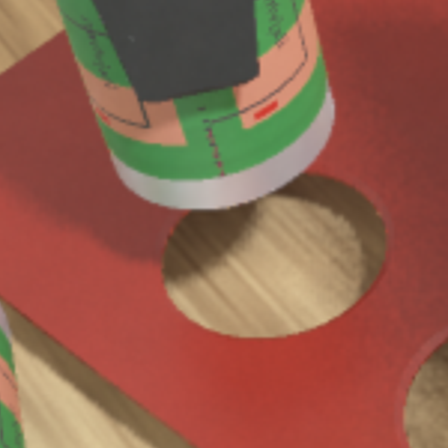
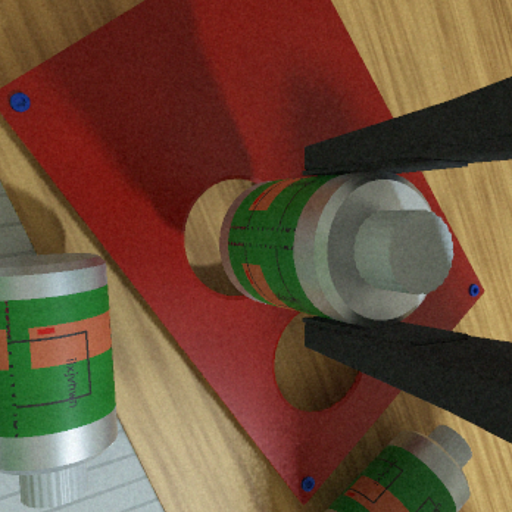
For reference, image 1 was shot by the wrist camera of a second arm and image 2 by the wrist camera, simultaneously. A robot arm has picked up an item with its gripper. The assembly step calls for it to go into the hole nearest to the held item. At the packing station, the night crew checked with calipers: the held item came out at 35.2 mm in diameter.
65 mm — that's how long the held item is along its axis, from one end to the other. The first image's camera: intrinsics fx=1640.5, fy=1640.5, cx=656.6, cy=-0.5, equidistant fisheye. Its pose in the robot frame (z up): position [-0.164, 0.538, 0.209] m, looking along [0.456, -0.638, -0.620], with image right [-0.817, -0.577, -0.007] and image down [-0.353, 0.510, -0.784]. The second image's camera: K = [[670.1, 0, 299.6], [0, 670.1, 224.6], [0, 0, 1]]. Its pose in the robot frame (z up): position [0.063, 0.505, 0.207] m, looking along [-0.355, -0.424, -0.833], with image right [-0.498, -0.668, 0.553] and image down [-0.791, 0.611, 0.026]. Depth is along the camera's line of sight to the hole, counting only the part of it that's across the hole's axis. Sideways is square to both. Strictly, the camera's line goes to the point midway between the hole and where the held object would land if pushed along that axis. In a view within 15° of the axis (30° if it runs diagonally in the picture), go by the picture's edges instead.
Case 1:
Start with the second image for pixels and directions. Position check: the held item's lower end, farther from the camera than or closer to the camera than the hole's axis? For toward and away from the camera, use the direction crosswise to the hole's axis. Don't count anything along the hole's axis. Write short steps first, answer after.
The second image: leading end at (272, 242), hole at (239, 237)
The first image: leading end at (224, 137), hole at (272, 246)
Let g be the gap along the axis, d the offset away from the second image's camera, and s the offset downward in the second image
s ≈ 0.4 mm
In the second image it looks 9.4 mm out along the axis: 0.48 g + 0.88 d = 9.4
In the first image it looks 17.9 mm out along the axis: 0.7 g - 0.1 d - 0.7 s = 17.9
Solving: g = 25.5 mm, d = -3.2 mm
=> closer
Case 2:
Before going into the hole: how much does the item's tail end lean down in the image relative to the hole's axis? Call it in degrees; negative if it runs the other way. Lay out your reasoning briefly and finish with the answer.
Leading end at (272, 242)
50 mm back along its center line: (378, 249)
If it were straight, that would be at (386, 252)
The difference has a component of 2.5 px up in the image
At about 4.43 px/mm, that's 2.5 / 4.43 = 0.6 mm
Its tail end leans asin(0.6 / 50) = 1° that way, so its leading end points down in the image
=> -1
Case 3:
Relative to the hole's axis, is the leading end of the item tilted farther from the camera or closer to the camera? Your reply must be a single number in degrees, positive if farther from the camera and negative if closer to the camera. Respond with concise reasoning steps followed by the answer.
If it were straight, the item would be seen about 31° from end-on
It's seen about 29° from end-on
Its tail end leans 31 - 29 = 2° closer to the camera, so its leading end points farther from the camera
=> 2
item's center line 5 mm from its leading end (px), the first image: (217, 113)
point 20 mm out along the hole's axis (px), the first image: (251, 158)
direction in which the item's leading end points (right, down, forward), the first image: [0.05, 0.78, 0.62]
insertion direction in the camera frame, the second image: [-0.55, -0.03, 0.83]
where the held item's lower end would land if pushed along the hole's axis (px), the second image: (231, 238)
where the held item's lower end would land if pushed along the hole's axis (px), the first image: (253, 250)
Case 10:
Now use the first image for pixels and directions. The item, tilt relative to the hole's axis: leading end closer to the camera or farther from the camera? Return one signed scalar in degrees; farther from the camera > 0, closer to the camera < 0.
-1
